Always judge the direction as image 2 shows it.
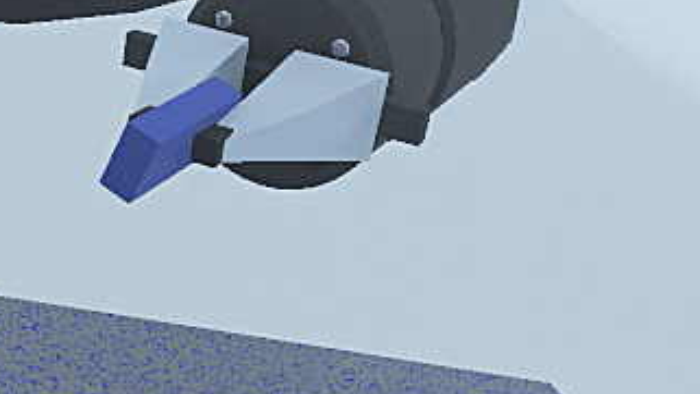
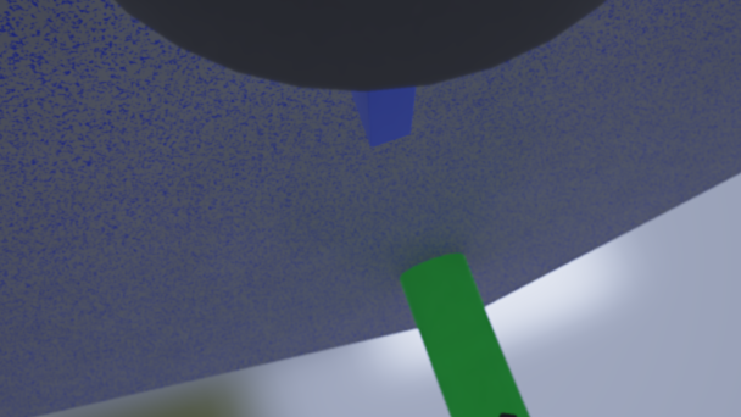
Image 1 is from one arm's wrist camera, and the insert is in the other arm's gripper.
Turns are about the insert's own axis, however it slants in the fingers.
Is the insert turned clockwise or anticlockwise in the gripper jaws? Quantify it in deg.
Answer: anticlockwise, 18 degrees
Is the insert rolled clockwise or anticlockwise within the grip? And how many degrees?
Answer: anticlockwise, 18 degrees
